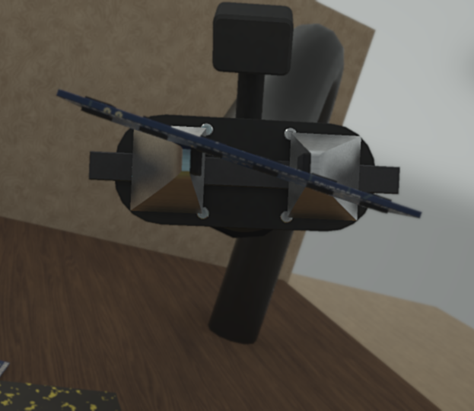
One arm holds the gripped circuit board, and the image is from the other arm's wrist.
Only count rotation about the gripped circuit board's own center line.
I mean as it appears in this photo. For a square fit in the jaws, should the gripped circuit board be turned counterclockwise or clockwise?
counterclockwise
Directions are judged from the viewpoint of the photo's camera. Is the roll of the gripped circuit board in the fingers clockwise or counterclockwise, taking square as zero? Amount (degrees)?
clockwise, 16 degrees
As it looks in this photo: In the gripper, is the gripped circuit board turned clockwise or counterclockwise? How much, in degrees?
clockwise, 16 degrees
